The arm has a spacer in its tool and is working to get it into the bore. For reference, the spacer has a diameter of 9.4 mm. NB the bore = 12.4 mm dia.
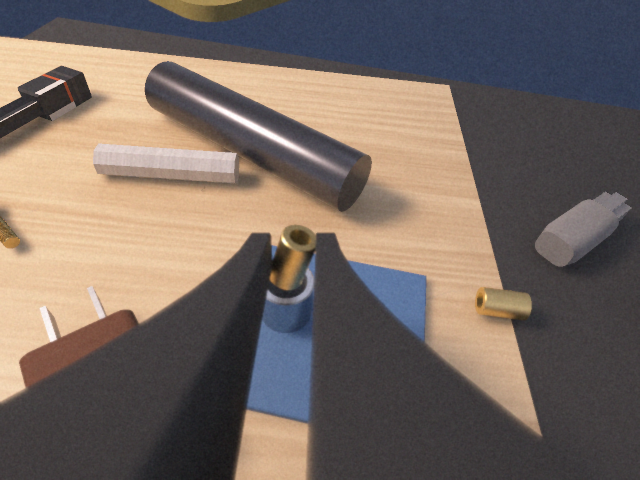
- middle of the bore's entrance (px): (286, 280)
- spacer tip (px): (285, 275)
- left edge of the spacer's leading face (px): (268, 273)
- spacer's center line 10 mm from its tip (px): (295, 250)
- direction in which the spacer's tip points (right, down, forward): [-0.29, 0.69, 0.66]
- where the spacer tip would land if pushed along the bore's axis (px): (285, 295)
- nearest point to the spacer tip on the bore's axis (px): (286, 261)
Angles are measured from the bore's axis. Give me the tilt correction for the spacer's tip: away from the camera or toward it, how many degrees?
Away from the camera, 4°
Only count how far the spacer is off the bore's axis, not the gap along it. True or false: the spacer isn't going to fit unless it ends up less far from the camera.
False
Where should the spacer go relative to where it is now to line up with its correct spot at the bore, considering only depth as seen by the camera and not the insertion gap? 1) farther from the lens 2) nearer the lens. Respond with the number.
1
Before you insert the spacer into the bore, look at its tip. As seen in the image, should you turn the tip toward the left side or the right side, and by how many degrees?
The right side, 13 degrees
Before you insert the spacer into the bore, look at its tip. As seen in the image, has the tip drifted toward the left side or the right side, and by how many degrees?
The left side, 13 degrees
